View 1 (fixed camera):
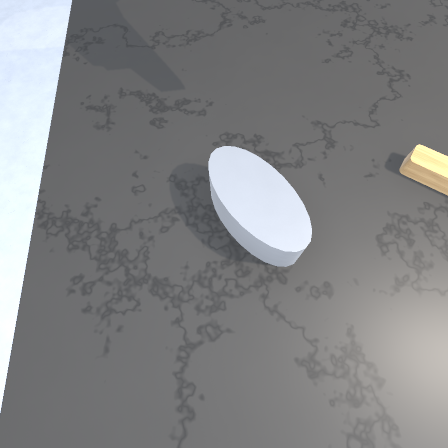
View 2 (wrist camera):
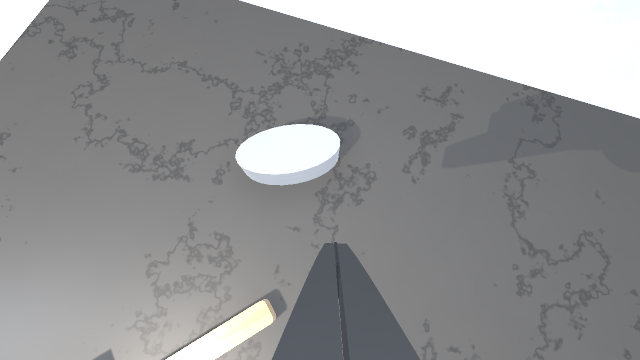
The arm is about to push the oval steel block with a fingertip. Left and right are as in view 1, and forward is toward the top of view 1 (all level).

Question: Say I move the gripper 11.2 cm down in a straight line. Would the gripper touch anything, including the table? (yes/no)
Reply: no
